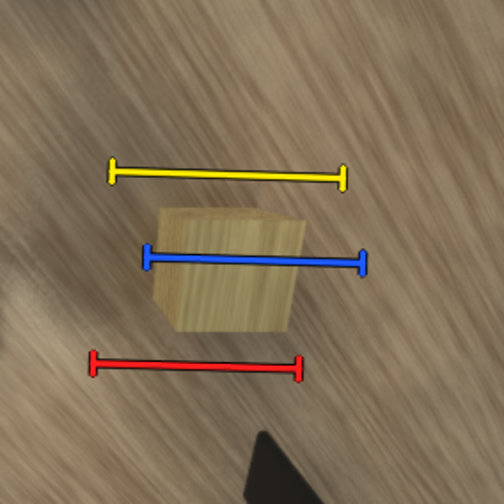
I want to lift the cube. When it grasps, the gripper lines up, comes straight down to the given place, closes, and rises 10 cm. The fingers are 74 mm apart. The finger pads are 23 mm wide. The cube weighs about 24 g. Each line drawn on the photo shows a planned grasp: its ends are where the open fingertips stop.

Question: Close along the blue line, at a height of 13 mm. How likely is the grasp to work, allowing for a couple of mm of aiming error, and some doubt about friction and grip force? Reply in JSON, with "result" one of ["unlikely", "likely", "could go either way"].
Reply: {"result": "likely"}
